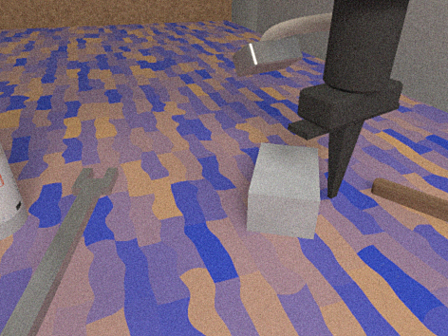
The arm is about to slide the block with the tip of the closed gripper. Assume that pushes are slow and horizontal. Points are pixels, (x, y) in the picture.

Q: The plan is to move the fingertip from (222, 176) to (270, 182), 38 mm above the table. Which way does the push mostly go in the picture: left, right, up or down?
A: right

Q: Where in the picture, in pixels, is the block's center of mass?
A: (284, 186)

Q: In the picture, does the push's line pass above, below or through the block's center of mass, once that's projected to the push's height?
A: Below it

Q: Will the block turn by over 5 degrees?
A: Yes.
